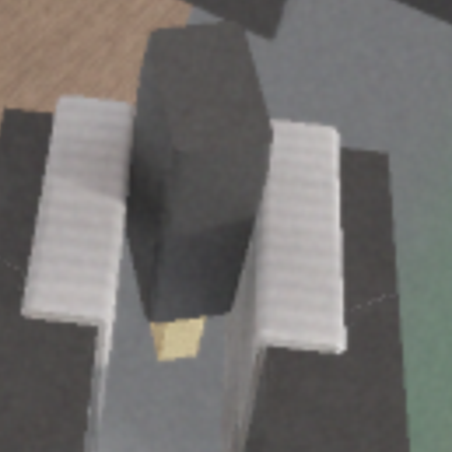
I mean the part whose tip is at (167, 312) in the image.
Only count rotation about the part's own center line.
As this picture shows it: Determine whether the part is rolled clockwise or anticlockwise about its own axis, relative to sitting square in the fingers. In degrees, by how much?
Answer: 16° anticlockwise
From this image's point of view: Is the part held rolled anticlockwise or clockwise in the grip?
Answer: anticlockwise
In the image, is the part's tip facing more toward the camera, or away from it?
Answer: away
